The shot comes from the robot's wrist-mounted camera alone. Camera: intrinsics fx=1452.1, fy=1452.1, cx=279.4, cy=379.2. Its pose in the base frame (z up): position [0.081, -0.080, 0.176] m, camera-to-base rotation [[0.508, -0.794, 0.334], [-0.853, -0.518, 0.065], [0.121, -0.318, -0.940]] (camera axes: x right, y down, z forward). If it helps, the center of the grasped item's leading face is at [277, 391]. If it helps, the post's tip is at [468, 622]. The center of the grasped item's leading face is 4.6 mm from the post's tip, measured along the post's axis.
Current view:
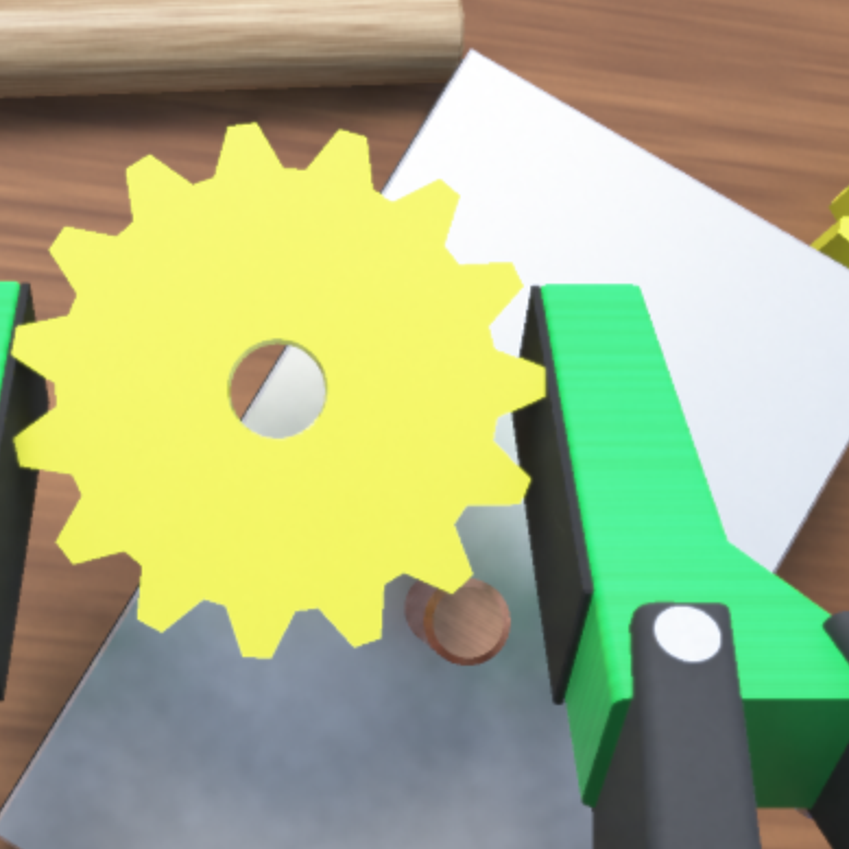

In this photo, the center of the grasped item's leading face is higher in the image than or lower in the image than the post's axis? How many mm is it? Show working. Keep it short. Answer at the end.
Leading end at [277, 391], post at [468, 622]
Gap along the axis ≈ 4.6 mm
Pushed straight on, it lands at [278, 396]
Its miss has a component of 226.1 px toward the top of the picture
Scale that way ≈ 10.67 px/mm
Offset = 226.1 / 10.67 = 21.2 mm
Answer: 21.2 mm higher
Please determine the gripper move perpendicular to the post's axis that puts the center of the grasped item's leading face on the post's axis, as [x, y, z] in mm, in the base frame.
[-8.6, -26.1, -2.2]
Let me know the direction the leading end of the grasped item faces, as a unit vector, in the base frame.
[0.31, 0.05, -0.95]
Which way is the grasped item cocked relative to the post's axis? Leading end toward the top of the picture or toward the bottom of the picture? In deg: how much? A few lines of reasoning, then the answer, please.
Leading end at [277, 391]
10 mm back along its center line: [277, 389]
If it were straight, that would be at [276, 379]
The difference has a component of 9.4 px toward the bottom of the picture
At about 11.72 px/mm, that's 9.4 / 11.72 = 0.8 mm
Its tail end leans asin(0.8 / 10) = 5° that way, so its leading end points toward the top of the picture
Answer: 5 degrees up
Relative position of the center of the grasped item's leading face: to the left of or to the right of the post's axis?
left
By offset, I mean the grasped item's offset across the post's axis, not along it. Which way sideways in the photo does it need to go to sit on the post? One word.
right
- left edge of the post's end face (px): [432, 622]
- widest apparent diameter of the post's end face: 71 px
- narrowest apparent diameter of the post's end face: 70 px
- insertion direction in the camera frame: [0.01, 0.11, 0.99]
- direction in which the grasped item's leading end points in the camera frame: [0.00, 0.03, 1.00]
